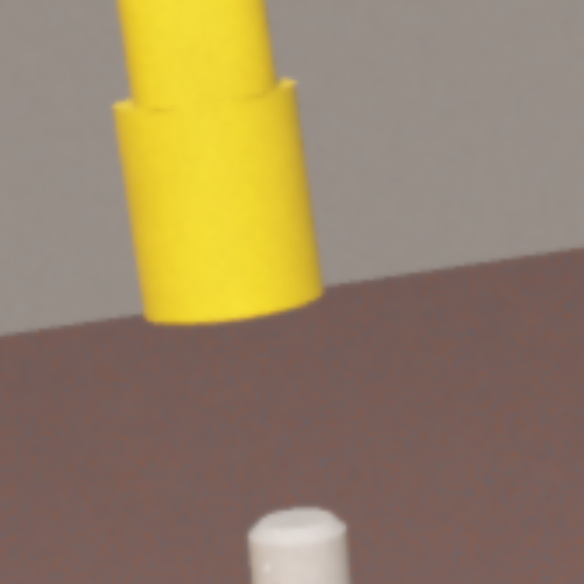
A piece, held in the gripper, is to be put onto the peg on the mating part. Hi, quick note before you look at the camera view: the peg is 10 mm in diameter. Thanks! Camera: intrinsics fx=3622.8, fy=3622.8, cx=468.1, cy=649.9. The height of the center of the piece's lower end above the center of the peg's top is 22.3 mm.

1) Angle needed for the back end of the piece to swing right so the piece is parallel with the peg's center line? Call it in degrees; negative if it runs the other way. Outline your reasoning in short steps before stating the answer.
Lower end at (235,306)
20 mm back along its center line: (205,103)
If it were straight, that would be at (215,103)
The difference has a component of 10.0 px left
At about 10.34 px/mm, that's 10.0 / 10.34 = 1.0 mm
Its back end leans asin(1.0 / 20) = 3° that way, so its lower end points right
Answer: 3
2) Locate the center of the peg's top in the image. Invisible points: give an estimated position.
(296,518)
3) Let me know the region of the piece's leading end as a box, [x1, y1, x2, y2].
[145, 288, 324, 325]
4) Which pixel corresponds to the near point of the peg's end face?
(297,528)
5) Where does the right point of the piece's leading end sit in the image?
(324,294)
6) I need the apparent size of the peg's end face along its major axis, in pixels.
73
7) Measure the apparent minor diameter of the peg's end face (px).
19
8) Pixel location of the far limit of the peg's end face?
(295,509)
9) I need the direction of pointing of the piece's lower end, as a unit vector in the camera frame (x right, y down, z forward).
[0.13, 0.96, 0.25]
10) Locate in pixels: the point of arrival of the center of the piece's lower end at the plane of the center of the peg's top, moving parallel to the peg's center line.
(256,524)
